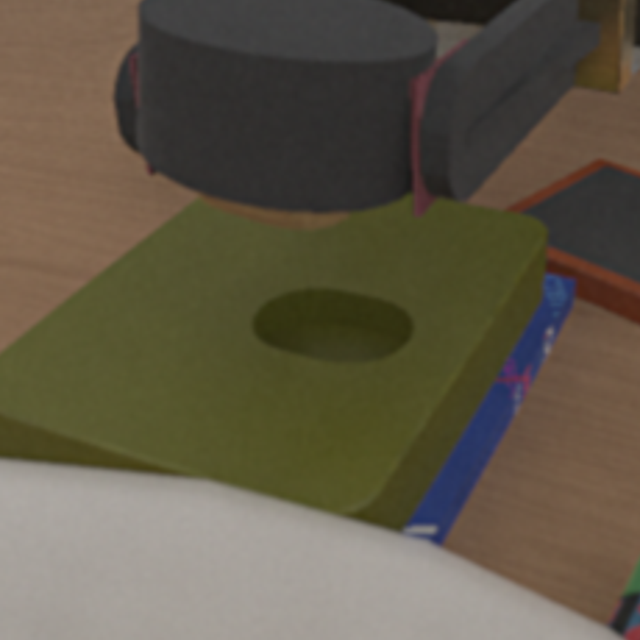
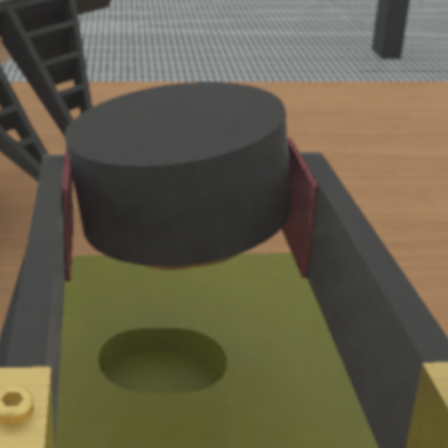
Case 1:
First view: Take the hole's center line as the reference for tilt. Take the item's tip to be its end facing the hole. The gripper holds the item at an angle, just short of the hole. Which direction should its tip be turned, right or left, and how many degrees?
Right, 8.4 degrees
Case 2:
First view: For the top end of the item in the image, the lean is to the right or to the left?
right
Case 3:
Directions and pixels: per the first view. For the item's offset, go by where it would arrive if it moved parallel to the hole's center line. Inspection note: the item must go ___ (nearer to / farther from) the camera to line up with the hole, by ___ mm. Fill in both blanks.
Farther from, 3.0 mm
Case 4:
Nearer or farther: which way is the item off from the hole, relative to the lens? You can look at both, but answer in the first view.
Nearer
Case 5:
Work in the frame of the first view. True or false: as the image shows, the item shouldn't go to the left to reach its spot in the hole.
True
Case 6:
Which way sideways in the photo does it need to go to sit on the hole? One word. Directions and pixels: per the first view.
right
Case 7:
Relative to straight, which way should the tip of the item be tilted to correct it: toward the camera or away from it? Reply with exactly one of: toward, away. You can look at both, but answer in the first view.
toward
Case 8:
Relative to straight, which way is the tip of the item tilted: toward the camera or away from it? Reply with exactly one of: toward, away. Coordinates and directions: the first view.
away
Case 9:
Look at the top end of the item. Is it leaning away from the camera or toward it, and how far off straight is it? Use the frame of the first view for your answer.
Toward the camera, 2.6 degrees
